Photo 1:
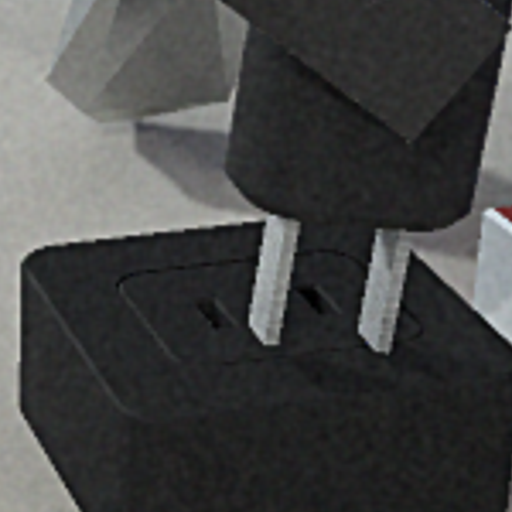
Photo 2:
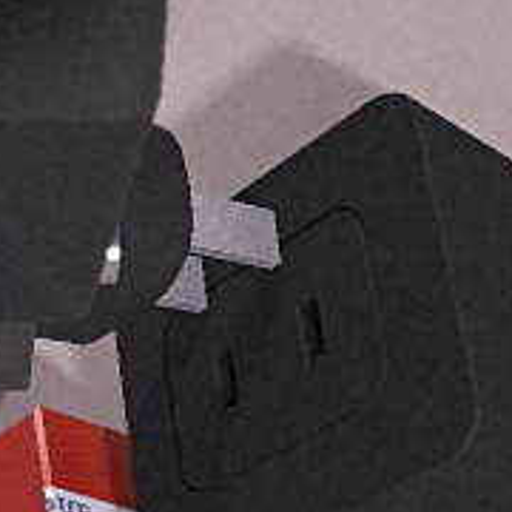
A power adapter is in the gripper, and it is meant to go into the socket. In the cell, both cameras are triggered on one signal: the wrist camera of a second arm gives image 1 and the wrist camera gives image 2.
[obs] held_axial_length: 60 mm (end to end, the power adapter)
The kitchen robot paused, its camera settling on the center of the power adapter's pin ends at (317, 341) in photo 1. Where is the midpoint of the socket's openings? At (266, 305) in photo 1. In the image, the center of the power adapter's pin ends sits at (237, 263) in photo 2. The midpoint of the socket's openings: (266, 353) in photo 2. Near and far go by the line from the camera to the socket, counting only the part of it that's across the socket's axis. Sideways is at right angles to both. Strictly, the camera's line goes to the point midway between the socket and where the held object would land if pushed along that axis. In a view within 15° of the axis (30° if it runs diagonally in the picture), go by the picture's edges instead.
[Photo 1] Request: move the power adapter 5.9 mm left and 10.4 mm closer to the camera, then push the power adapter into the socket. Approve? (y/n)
No. That move goes the wrong way. Swing the power adapter's tail end 5.7° left and 8.0° closer to the camera, pivoting on its tip. Twist it 7.1° counterclockwise, as seen from its tail end. Move the power adapter 5.9 mm left and 10.4 mm farther from the camera. Then push it straight in.
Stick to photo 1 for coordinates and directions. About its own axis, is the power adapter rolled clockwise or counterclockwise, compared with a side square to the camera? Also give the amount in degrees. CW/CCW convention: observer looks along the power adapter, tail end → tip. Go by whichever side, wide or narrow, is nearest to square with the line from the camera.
Counterclockwise, 20.8°
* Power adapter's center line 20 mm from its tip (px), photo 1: (350, 168)
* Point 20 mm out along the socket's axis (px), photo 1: (277, 145)
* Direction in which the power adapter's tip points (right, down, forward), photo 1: [-0.11, 0.94, 0.32]
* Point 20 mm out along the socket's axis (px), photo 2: (140, 301)
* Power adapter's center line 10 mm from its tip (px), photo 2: (169, 249)
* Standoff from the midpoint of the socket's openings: 1.4 mm
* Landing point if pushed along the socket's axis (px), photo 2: (245, 267)
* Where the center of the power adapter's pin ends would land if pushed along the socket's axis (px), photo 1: (316, 351)
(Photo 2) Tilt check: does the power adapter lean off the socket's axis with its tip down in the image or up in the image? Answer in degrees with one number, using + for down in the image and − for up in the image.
-9.4
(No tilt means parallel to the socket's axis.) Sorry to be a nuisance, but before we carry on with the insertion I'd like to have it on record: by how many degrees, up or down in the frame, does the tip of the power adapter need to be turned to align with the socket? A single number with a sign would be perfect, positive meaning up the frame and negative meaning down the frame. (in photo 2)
-9.4°
